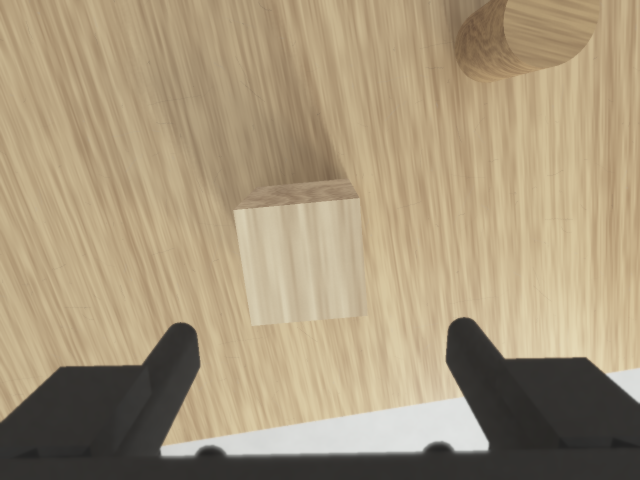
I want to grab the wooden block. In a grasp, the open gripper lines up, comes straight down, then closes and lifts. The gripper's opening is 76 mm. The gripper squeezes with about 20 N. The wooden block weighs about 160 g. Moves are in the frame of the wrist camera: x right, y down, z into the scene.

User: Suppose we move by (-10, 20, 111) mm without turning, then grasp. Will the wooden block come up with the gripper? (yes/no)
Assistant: no

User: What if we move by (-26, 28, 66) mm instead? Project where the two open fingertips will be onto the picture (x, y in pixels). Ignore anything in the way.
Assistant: (186, 368) and (346, 365)

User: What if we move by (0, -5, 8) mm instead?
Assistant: (207, 324) and (437, 320)

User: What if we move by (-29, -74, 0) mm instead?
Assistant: (106, 108) and (351, 103)
